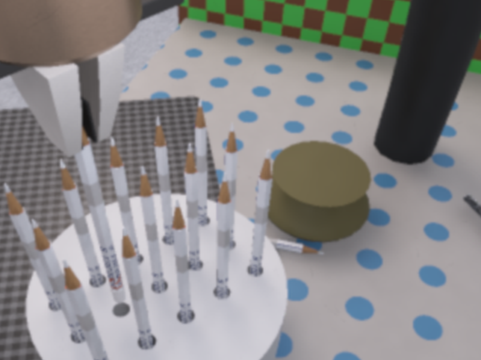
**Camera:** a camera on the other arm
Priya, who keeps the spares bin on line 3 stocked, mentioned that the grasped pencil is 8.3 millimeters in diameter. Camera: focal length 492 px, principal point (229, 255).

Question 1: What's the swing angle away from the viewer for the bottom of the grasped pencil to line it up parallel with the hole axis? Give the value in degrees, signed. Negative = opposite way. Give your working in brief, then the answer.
If it were straight, the grasped pencil would be seen about 36° from end-on
It's seen about 33° from end-on
Its back end leans 36 - 33 = 3° toward the viewer, so its bottom points away from the viewer
Answer: -3
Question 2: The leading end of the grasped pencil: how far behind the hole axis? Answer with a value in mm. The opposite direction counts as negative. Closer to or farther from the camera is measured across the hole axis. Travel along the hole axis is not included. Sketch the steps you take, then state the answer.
Bottom at (120, 298), hole at (121, 309)
Gap along the axis ≈ 17.2 mm
Pushed straight in, it lands at (123, 312)
Its miss has a component of 3.5 px toward the viewer
Scale that way ≈ 1.21 px/mm
Offset = 3.5 / 1.21 = 2.9 mm
Answer: -2.9
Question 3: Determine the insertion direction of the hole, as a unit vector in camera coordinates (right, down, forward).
[-0.03, 0.63, 0.77]
